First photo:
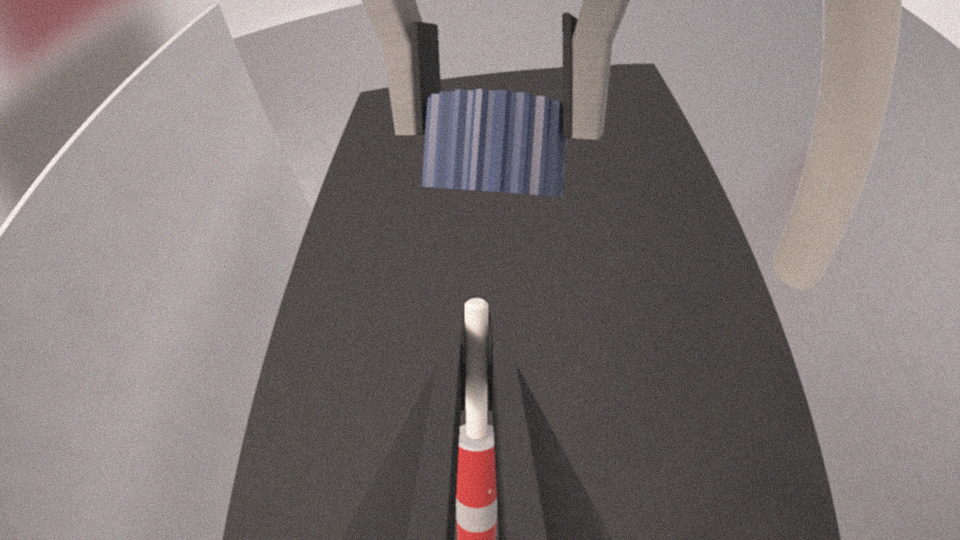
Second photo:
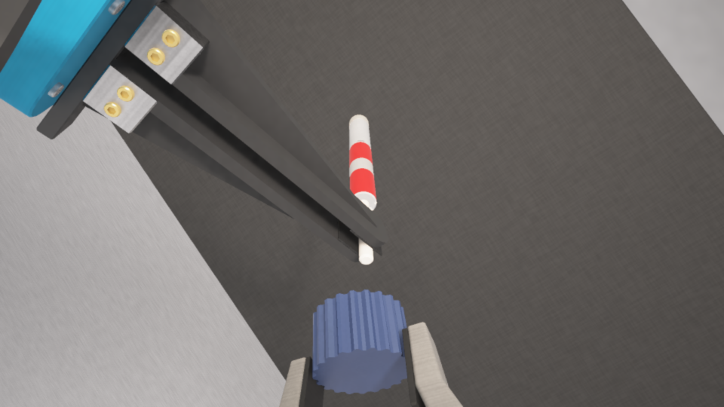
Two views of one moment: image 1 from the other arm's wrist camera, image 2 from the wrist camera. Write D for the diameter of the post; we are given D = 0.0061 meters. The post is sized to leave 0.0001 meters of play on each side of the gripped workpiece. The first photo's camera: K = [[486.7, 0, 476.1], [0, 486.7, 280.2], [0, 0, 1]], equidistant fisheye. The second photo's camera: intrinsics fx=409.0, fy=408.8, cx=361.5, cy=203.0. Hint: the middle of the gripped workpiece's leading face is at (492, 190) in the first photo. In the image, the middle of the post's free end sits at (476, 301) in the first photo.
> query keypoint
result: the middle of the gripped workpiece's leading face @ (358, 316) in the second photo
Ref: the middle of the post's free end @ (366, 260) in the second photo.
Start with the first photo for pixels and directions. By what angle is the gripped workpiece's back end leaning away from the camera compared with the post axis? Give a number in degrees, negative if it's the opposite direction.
9
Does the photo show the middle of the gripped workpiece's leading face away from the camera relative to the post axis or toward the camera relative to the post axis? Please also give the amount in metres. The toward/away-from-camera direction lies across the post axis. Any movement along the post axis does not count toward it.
toward, 0.0017 m
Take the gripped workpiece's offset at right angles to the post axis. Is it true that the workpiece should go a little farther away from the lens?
Yes
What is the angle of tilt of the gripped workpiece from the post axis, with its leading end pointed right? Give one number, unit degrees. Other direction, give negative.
-4
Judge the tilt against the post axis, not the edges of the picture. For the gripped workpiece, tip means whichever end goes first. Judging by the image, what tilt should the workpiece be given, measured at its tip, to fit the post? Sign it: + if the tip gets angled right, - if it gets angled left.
4°
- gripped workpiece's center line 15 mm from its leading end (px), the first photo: (496, 129)
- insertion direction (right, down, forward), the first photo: [0.00, 0.94, 0.35]
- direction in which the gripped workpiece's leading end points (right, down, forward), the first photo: [-0.07, 0.98, 0.19]
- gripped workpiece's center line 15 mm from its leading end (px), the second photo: (361, 354)
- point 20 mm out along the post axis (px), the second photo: (368, 294)
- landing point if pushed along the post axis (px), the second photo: (357, 262)
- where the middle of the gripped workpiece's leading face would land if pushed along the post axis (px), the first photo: (491, 304)
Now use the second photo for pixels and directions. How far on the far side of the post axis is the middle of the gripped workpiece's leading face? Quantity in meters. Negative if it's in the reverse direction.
0.0011
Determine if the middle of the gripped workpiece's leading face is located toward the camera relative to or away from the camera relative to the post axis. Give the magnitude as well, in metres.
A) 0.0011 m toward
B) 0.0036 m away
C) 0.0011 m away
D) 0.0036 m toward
C
